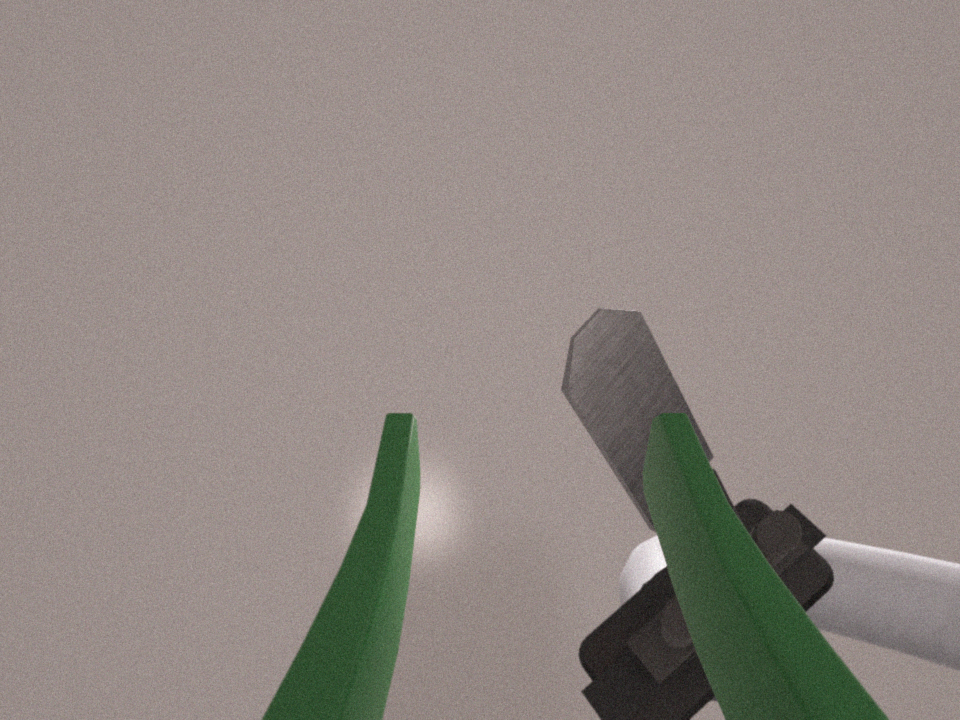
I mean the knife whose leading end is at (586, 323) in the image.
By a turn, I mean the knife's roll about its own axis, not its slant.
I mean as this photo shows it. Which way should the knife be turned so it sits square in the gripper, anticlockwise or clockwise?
Clockwise
